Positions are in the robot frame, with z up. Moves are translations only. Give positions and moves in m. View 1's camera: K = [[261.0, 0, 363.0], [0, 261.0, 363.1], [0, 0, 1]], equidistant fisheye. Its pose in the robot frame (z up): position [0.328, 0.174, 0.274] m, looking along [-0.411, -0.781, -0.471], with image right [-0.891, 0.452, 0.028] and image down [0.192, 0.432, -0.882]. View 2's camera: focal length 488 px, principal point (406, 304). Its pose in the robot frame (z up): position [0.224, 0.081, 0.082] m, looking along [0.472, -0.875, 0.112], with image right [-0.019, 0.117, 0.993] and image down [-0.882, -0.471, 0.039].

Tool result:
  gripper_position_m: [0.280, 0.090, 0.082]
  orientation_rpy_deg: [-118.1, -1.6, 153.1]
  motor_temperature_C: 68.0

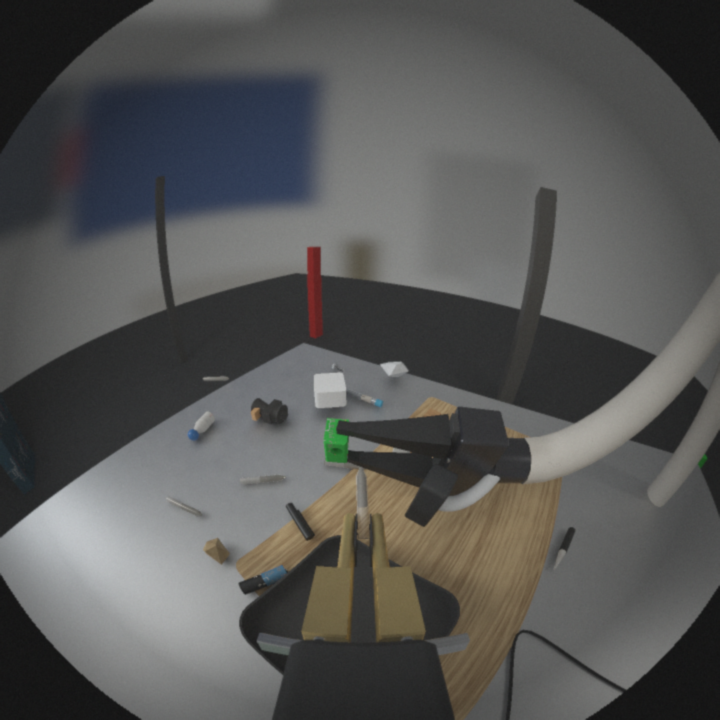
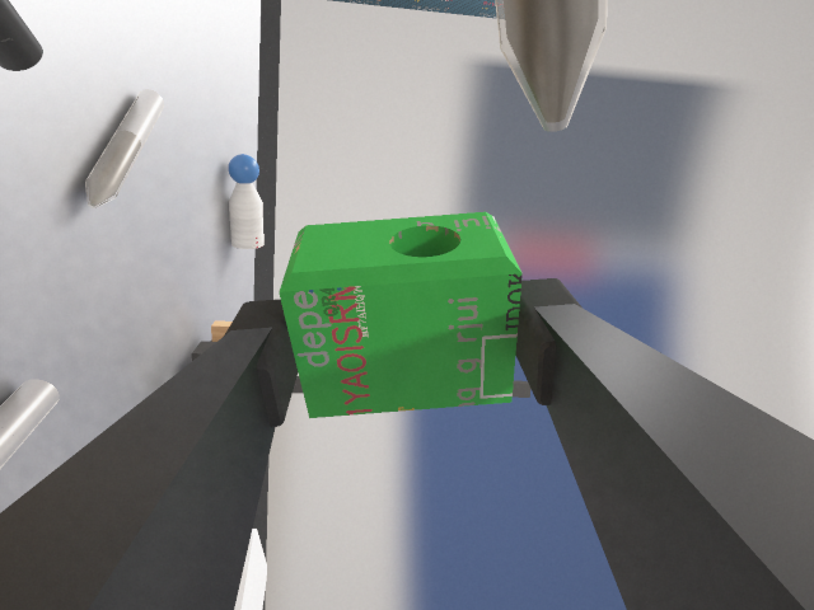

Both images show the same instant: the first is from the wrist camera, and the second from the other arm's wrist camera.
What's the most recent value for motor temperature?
68.0 C
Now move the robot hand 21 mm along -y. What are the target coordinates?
[0.280, 0.069, 0.082]
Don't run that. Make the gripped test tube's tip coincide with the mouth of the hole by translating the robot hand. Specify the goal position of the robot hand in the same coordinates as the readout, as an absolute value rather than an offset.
[0.289, 0.058, 0.074]
